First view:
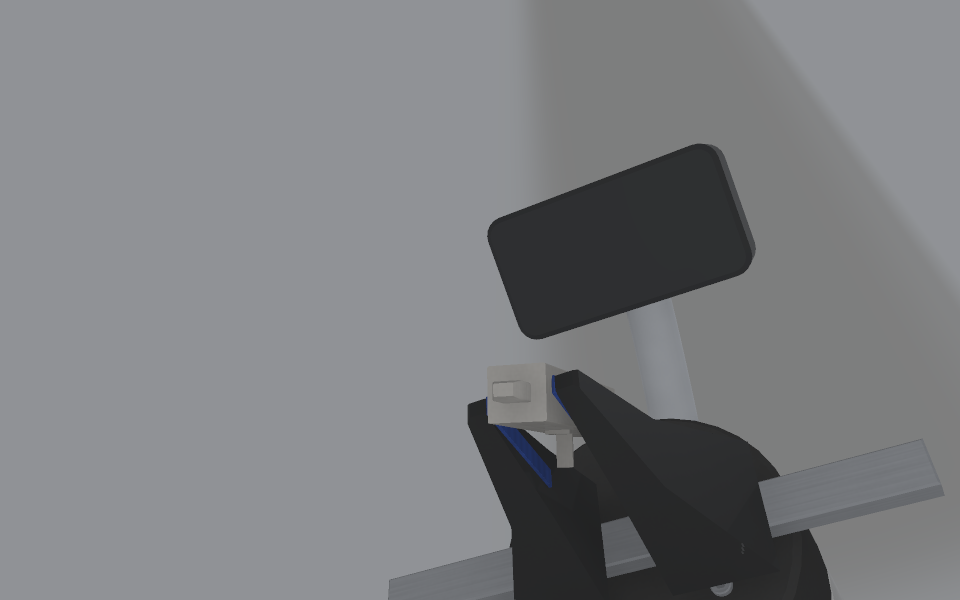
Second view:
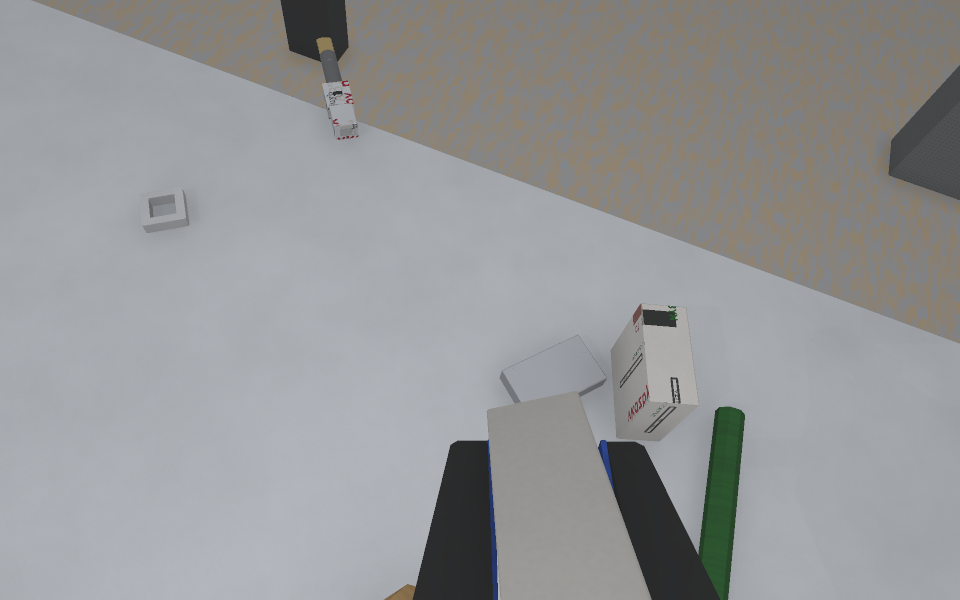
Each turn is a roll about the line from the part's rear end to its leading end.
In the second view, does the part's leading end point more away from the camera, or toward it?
Away

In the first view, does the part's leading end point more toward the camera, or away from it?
Toward

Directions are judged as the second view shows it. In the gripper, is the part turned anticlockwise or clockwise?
Anticlockwise
